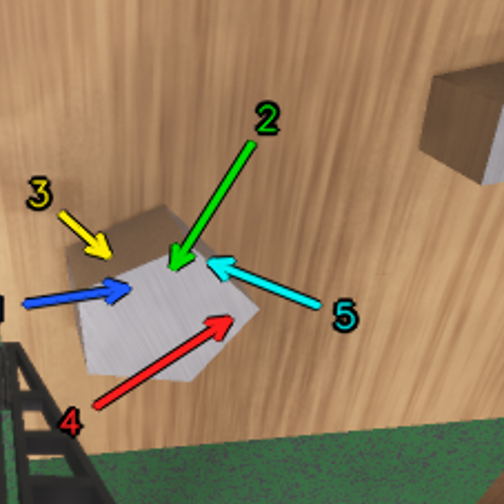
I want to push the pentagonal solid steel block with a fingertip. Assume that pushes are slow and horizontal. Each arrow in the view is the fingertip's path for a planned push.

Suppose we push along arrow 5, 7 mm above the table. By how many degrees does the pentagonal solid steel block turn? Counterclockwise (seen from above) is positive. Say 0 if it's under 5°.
21
